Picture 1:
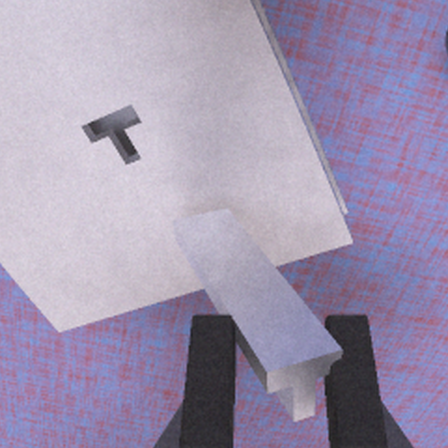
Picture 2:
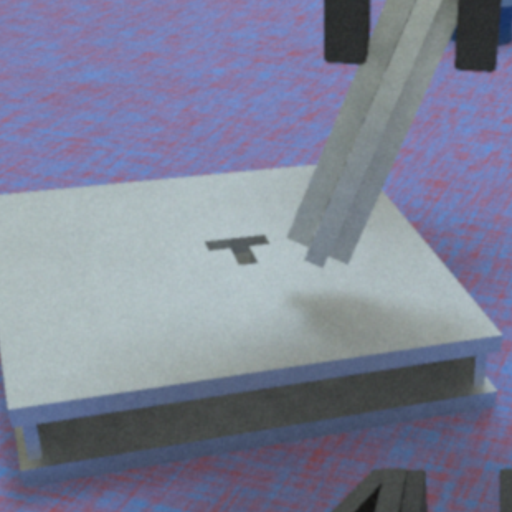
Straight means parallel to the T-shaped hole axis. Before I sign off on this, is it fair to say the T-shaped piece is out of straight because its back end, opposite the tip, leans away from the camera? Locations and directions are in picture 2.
Yes
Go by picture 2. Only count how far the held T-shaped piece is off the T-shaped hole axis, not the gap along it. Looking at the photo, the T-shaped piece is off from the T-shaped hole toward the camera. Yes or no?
Yes
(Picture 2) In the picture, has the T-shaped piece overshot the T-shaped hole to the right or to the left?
It has overshot to the right.
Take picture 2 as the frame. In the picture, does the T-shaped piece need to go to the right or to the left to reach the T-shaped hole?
It needs to go to the left.
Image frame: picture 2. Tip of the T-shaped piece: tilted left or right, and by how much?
Left by 24°
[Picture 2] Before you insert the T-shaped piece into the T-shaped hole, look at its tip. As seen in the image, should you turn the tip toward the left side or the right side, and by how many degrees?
The right side, 24 degrees
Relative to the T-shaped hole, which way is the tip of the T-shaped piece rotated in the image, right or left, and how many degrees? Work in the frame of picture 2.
Left, 24 degrees
